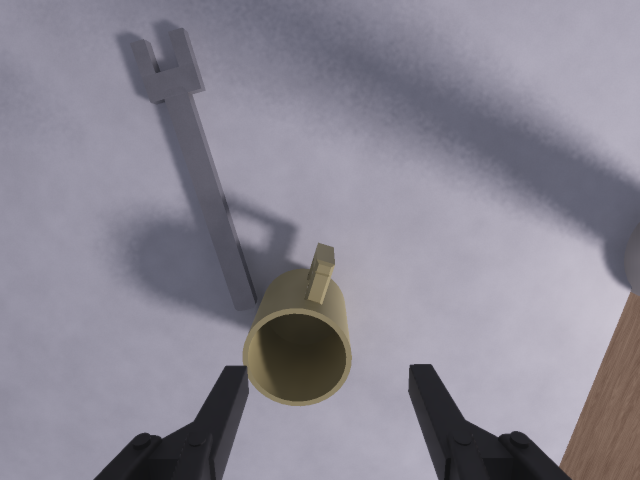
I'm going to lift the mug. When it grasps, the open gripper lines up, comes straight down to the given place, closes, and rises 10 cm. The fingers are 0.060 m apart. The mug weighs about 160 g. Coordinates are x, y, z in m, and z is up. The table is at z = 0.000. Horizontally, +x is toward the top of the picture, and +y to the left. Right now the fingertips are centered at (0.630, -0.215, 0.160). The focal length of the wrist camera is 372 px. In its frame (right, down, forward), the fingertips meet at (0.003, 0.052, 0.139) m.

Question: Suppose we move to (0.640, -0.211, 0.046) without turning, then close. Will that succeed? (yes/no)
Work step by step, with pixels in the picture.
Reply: Open fingertips: (276, 263) and (367, 262)
Their height above the table: 0.046 m
Way in: clear.
The fingers overlap it by 0.018 m from their tips.
Width at the pads: 0.014 m
Once gripped, the pads press on it head-on.
Weight: about 160 g
Center of mass: (303, 319), 0.049 m horizontally from the middle of where it's gripped
The pads can hold that.
Answer: yes
